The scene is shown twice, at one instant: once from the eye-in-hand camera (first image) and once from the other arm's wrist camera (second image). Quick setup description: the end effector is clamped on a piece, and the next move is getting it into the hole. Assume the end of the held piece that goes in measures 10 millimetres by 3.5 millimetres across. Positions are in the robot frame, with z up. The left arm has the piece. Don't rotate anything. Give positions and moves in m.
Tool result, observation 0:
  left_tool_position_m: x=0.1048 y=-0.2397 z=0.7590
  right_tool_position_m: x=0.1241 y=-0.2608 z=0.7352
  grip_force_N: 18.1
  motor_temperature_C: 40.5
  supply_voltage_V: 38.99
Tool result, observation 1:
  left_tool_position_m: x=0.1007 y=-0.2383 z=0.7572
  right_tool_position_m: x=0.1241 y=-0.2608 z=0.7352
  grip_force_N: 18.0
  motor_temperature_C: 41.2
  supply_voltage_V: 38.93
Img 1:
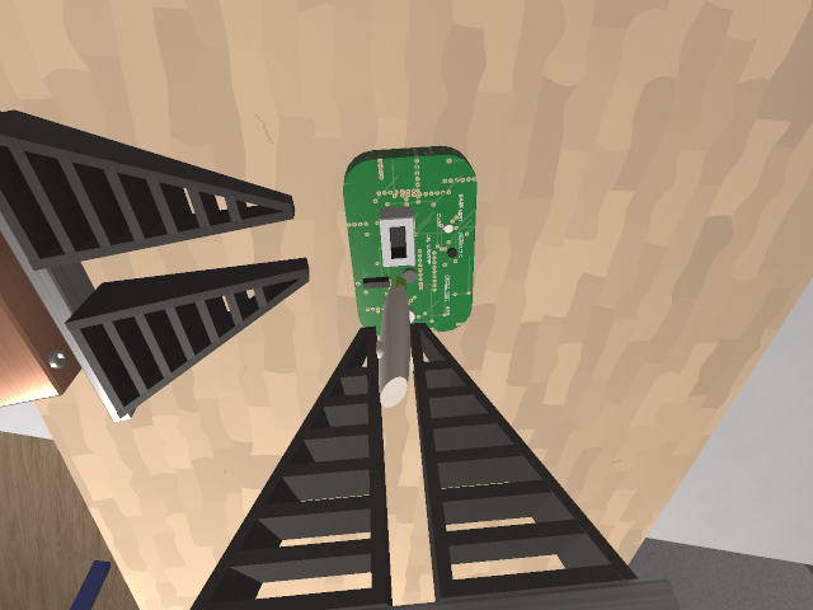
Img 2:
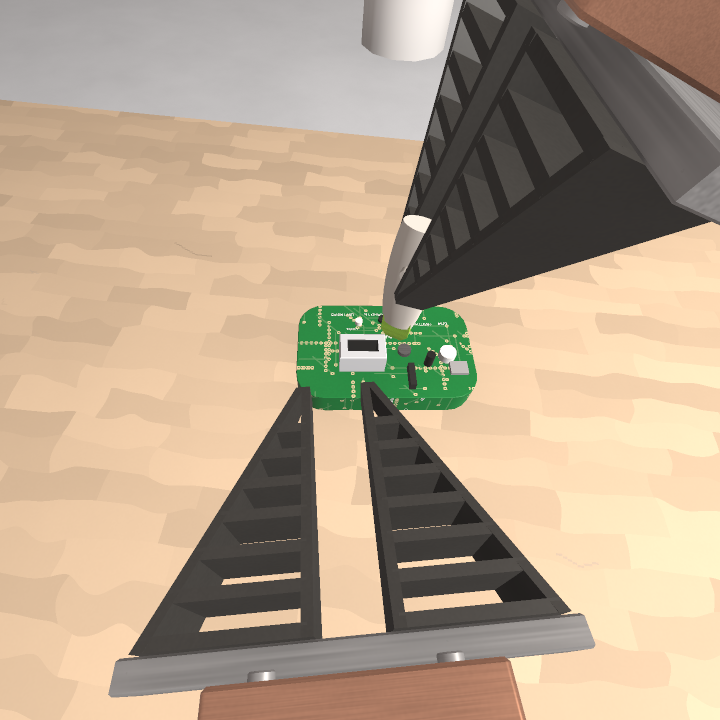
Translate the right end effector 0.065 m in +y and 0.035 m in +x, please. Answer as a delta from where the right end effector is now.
x=0.0350 y=0.0650 z=0.0000
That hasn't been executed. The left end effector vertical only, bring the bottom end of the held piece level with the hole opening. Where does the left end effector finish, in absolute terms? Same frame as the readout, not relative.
x=0.1007 y=-0.2383 z=0.7479
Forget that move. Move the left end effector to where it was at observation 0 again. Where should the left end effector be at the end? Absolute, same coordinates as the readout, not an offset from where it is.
x=0.1048 y=-0.2397 z=0.7590
